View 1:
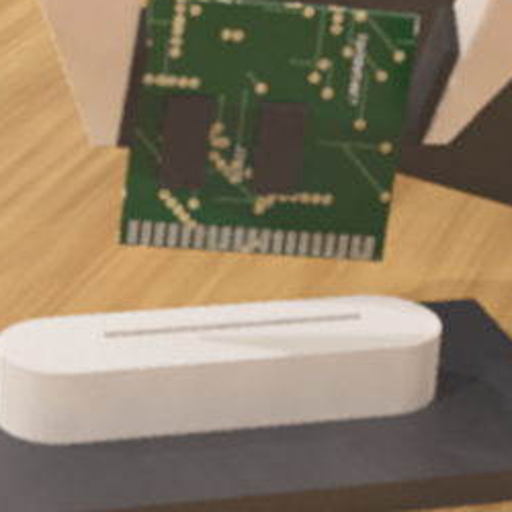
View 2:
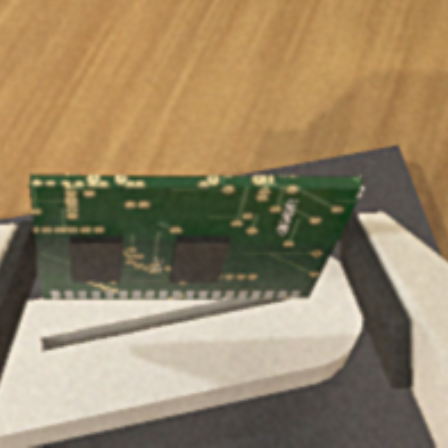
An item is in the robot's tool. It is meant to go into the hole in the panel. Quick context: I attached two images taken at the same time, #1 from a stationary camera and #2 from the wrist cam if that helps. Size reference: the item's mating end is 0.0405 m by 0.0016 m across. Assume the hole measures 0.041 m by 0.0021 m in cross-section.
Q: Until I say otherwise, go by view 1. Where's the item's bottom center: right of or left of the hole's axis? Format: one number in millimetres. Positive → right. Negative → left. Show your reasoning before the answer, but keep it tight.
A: Bottom at (250, 252), hole at (235, 324)
Gap along the axis ≈ 12.1 mm
Pushed straight in, it lands at (245, 325)
Its miss has a component of 9.7 px right
Scale that way ≈ 6.57 px/mm
Offset = 9.7 / 6.57 = 1.5 mm
Answer: 1.5

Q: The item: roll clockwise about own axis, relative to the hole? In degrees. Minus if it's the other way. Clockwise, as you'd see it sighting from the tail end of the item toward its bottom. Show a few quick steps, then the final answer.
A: Across its bottom, its midline runs from (118, 243) to (380, 260)
Matched to the hole, that would run from (122, 252) to (374, 251)
So it's rolled about 10° clockwise
Answer: 10

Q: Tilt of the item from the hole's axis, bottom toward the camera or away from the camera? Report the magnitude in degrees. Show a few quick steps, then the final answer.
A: If it were straight, the item would be seen about 67° from end-on
It's seen about 68° from end-on
Its tail end leans 68 - 67 = 1° away from the camera, so its bottom points toward the camera
Answer: Toward, 1°

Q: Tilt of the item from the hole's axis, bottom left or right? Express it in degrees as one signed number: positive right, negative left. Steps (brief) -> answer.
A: Bottom at (250, 252)
30 mm back along its center line: (276, 63)
If it were straight, that would be at (264, 63)
The difference has a component of 12.2 px right
At about 6.78 px/mm, that's 12.2 / 6.78 = 1.8 mm
Its tail end leans asin(1.8 / 30) = 3° that way, so its bottom points left
Answer: -3

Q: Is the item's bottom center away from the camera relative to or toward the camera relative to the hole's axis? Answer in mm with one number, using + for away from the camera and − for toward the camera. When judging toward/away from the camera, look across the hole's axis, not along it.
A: 0.0

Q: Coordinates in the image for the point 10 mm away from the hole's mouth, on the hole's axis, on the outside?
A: (240, 264)

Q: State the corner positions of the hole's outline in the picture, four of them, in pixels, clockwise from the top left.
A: (103, 331), (359, 312), (364, 318), (106, 337)

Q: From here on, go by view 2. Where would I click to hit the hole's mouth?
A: (167, 318)

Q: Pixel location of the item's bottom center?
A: (177, 294)

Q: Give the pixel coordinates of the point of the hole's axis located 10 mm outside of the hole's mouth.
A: (167, 297)

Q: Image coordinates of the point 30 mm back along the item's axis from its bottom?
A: (192, 212)

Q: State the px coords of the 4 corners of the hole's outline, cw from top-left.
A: (41, 337), (287, 286), (291, 299), (42, 351)

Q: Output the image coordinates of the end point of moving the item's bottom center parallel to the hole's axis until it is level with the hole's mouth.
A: (176, 319)

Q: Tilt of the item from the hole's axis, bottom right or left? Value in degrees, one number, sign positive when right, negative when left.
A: -4

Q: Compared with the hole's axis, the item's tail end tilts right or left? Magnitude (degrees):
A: Right, 4°
